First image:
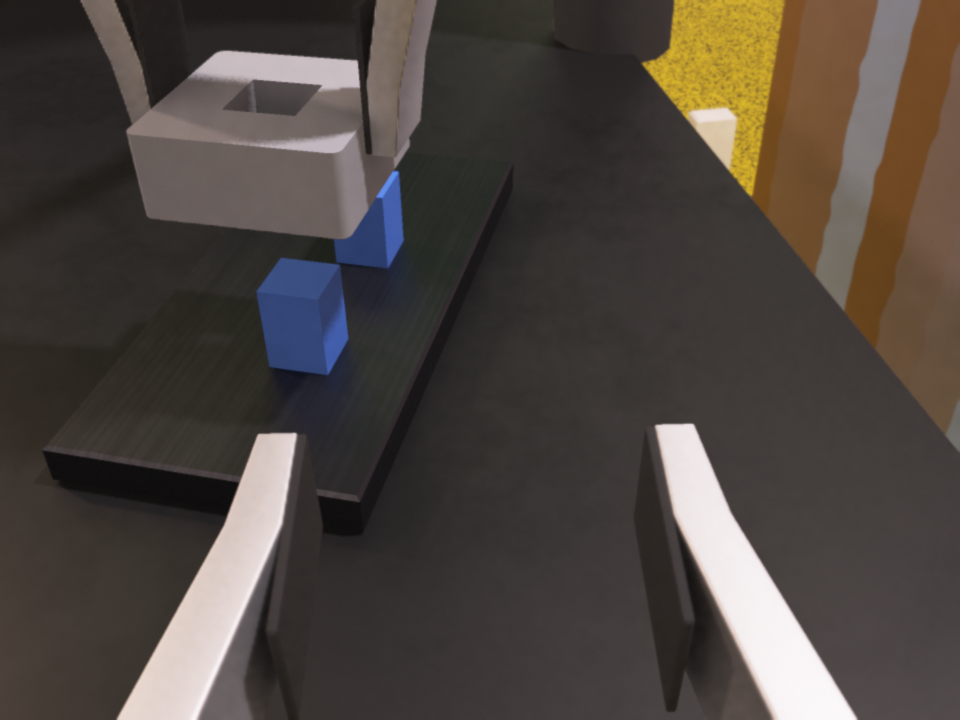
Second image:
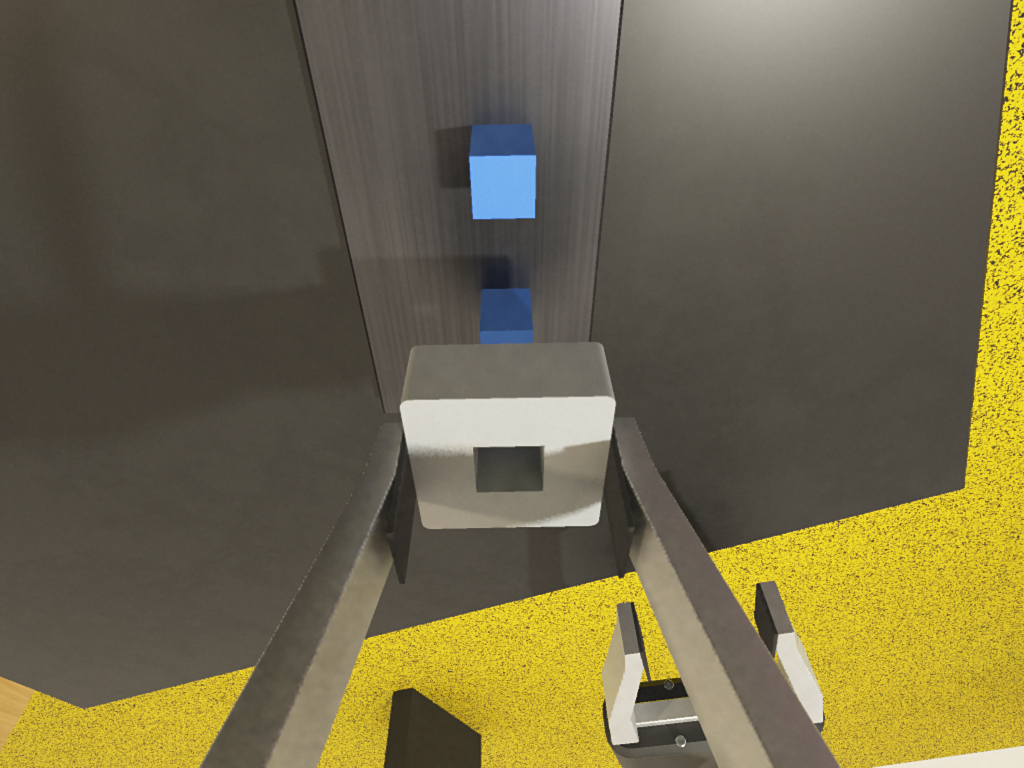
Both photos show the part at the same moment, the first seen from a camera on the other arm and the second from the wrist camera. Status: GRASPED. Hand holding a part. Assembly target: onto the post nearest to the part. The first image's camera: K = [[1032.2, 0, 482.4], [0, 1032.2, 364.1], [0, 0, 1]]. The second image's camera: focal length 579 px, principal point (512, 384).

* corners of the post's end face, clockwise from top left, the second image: (479, 331), (533, 330), (532, 371), (482, 372)
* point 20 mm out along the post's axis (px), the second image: (507, 394)
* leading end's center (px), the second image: (508, 413)
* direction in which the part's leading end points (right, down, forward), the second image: [-0.02, -0.66, 0.75]

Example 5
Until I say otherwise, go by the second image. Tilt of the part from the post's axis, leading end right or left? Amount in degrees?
right, 0.3 deg
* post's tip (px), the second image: (506, 351)
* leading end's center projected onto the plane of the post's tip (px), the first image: (299, 277)
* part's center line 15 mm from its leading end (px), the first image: (276, 119)
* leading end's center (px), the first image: (285, 178)
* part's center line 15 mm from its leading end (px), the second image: (509, 453)
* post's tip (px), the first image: (298, 278)
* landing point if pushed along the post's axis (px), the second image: (506, 351)

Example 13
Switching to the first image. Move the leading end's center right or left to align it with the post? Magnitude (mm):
left, 0.1 mm
